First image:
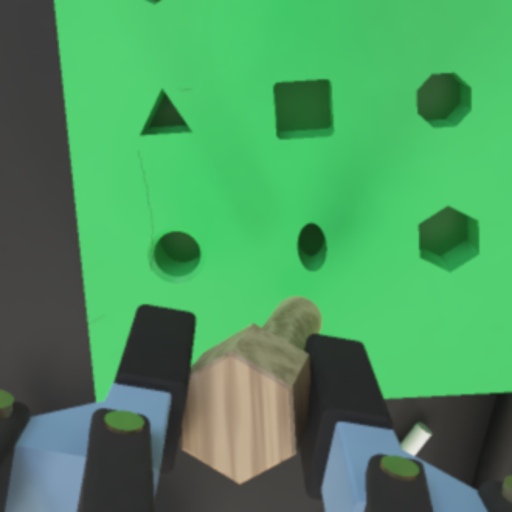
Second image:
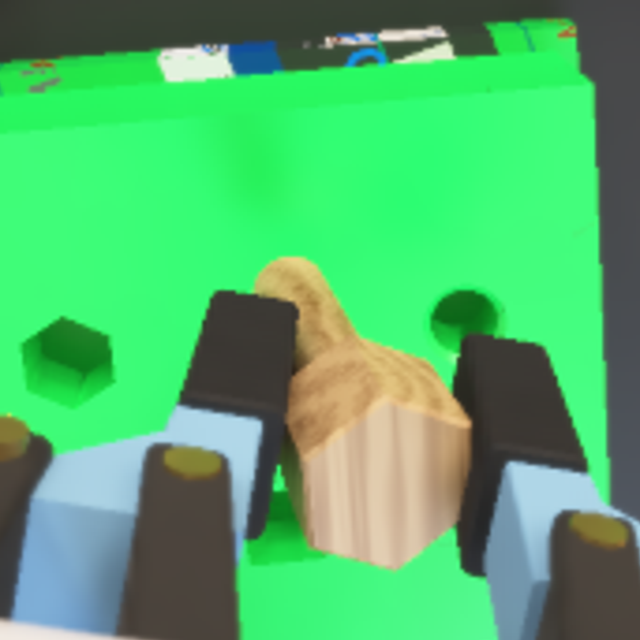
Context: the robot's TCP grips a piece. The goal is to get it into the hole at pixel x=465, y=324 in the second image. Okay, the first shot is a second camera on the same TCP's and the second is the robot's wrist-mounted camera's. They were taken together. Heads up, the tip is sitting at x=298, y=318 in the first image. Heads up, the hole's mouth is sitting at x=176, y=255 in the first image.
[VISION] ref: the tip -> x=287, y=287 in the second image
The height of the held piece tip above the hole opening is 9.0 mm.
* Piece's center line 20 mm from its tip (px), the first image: x=277, y=353
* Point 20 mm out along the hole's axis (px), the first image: x=163, y=287
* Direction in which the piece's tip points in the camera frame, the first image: [0.23, -0.10, 0.97]
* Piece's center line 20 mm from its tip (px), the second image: x=323, y=356
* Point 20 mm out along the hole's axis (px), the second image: x=487, y=387
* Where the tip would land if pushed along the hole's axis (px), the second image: x=287, y=263
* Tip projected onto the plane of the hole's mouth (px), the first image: x=298, y=302

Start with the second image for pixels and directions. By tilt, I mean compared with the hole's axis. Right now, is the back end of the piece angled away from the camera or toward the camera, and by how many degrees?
Away from the camera, 5 degrees

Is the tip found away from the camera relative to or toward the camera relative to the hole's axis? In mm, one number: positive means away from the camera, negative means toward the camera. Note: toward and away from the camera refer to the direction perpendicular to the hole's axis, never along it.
-13.9

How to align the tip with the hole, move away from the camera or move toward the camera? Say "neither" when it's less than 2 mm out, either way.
Away

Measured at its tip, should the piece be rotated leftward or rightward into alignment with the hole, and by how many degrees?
Rightward, 11°

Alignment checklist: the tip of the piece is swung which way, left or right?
left

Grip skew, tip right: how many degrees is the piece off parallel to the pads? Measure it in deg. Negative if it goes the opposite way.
-15

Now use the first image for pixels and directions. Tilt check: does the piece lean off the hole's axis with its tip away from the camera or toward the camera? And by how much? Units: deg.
1° away
